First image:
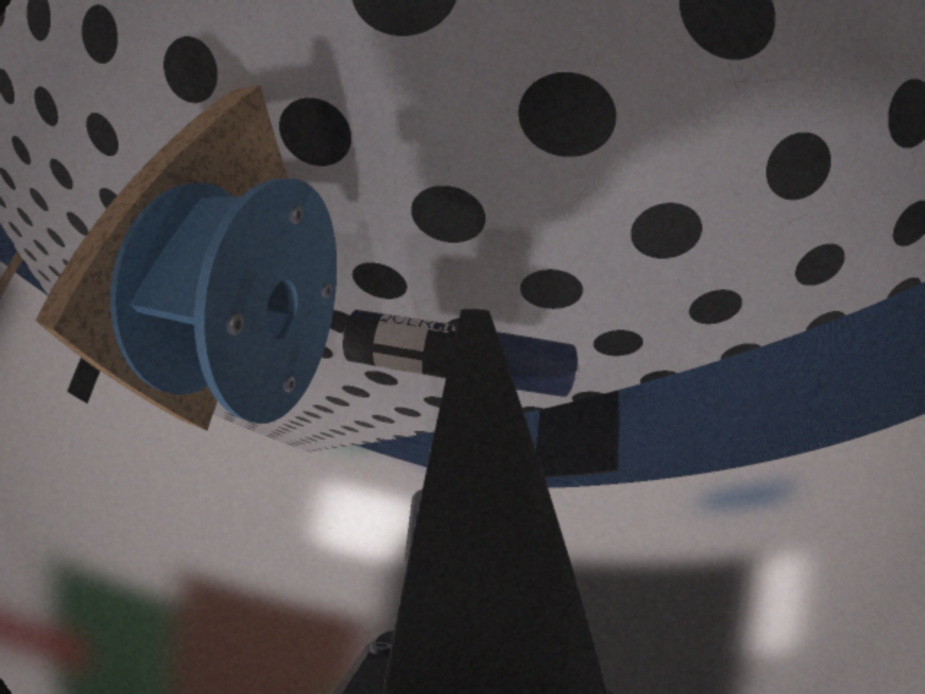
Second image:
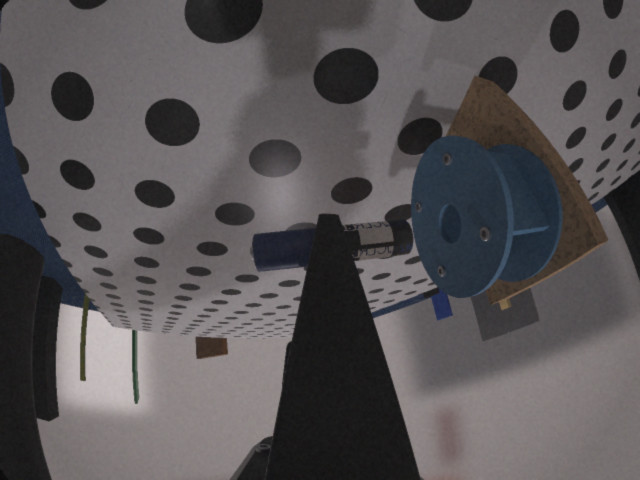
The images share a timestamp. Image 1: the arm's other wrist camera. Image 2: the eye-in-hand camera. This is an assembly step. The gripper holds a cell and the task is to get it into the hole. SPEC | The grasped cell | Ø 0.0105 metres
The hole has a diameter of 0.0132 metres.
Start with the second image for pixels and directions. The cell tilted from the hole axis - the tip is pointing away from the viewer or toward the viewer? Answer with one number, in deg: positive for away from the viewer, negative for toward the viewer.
0
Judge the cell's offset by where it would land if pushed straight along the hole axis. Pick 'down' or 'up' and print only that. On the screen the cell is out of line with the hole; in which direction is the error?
down
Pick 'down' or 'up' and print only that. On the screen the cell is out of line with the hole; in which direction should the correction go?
up
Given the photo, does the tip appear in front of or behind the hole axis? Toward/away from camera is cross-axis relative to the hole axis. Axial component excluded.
In front
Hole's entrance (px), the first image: (283, 310)
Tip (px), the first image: (351, 335)
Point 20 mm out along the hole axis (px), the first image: (365, 323)
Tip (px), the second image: (406, 236)
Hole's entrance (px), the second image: (449, 223)
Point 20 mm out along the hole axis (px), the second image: (396, 228)
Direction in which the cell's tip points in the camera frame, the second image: [0.99, -0.10, 0.12]
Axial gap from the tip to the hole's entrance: 18 mm
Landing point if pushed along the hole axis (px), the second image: (452, 231)
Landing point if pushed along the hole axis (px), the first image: (277, 322)
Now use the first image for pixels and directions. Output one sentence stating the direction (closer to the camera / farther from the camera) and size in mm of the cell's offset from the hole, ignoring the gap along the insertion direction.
The cell is 1 mm closer to the camera.
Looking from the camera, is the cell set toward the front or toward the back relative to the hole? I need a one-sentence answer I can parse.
It is set toward the front.
